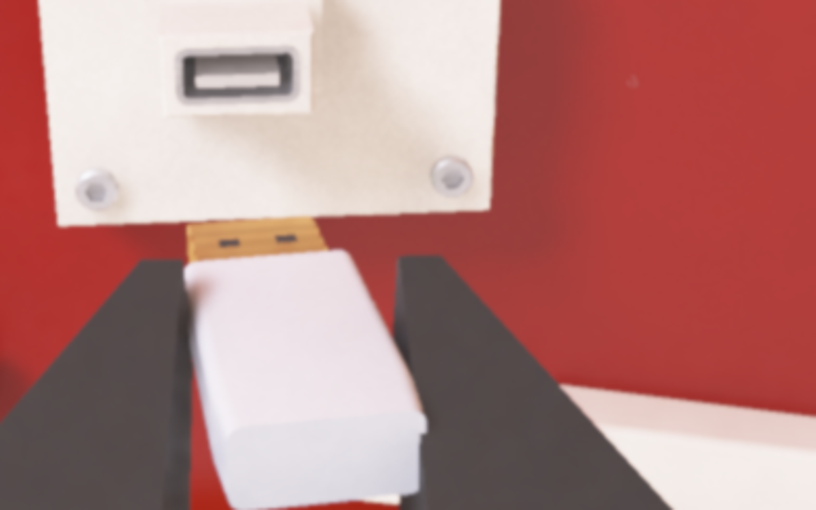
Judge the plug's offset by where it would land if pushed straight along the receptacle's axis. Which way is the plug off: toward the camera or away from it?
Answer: Away from the camera, 6 mm.
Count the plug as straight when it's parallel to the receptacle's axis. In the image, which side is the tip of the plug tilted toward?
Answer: Left
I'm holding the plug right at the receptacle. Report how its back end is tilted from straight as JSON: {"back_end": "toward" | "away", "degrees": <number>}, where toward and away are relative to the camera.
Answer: {"back_end": "toward", "degrees": 2.7}
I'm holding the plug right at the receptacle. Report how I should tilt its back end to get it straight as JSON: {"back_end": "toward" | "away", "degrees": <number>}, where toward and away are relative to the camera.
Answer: {"back_end": "away", "degrees": 2.7}
